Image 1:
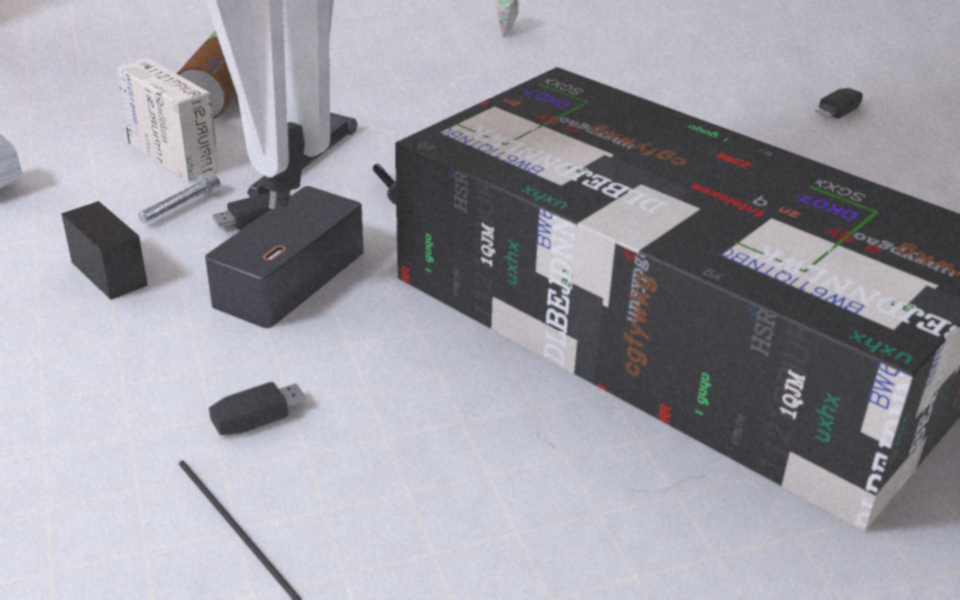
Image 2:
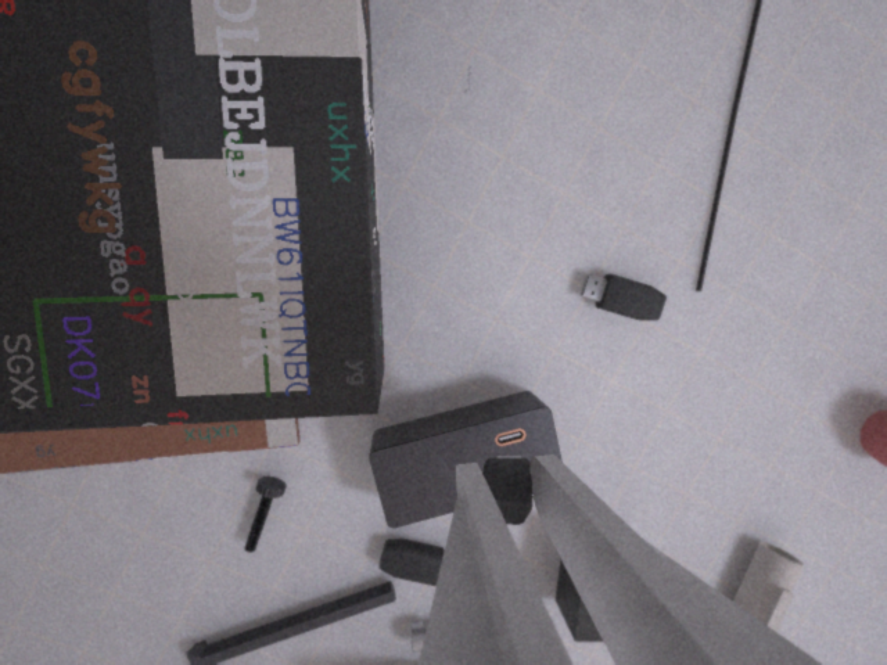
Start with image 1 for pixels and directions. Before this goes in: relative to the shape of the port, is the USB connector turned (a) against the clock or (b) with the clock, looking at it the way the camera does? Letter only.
b
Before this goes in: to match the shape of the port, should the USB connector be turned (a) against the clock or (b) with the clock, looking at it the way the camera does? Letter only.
a
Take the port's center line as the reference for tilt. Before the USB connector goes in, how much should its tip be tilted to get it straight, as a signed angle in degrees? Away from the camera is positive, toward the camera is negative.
+11.1°
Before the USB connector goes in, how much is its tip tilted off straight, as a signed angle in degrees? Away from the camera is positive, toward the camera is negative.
-11.1°
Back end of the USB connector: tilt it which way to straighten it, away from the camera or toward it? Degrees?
Toward the camera, 11.1°
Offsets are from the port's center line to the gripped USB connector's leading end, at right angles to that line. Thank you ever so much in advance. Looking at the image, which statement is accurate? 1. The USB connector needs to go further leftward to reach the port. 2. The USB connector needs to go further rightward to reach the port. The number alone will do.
1
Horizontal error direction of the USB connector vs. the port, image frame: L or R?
R
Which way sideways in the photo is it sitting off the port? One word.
right
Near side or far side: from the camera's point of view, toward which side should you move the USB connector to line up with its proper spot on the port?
Near side
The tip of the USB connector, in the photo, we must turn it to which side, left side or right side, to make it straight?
right
